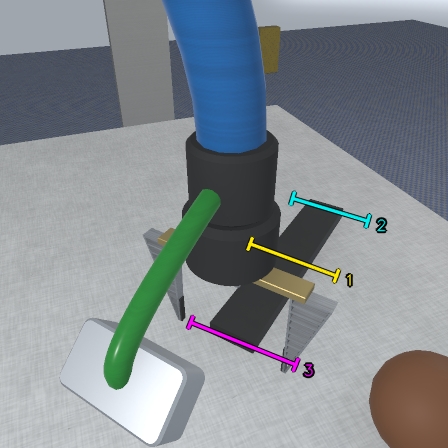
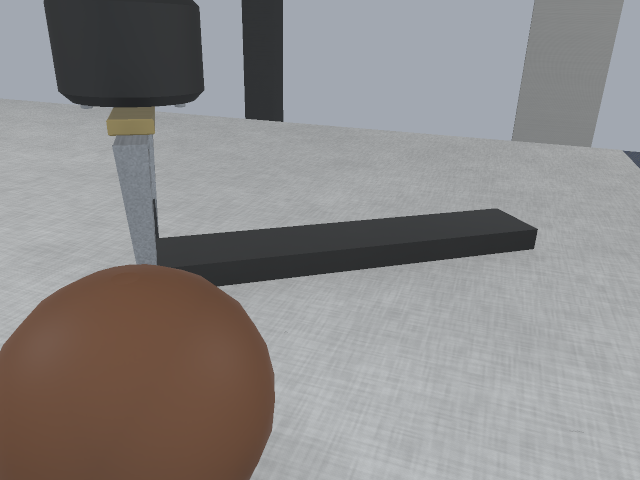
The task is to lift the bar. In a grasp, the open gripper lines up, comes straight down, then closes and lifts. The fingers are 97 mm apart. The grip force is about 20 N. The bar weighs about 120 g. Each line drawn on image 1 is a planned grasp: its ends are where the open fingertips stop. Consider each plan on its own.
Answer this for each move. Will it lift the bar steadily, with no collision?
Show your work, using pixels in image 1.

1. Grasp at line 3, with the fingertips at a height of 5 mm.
Open fingertips: (190, 322) and (295, 364)
Way in: clear.
The fingers overlap it by 9 mm from their tips.
Width at the pads: 42 mm
Once gripped, the pads press on it head-on.
Weight: about 120 g
Center of mass: (287, 260), 115 mm horizontally from the middle of where it's gripped
The pads can hold that.
Answer: Yes.

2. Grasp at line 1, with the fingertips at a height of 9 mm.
Open fingertips: (250, 243) and (336, 275)
Way in: clear.
The fingers overlap it by 5 mm from their tips.
Width at the pads: 41 mm
Once gripped, the pads press on it head-on.
Weight: about 120 g
Center of mass: (287, 260), 2 mm horizontally from the middle of where it's gripped
The pads can hold that.
Answer: Yes.
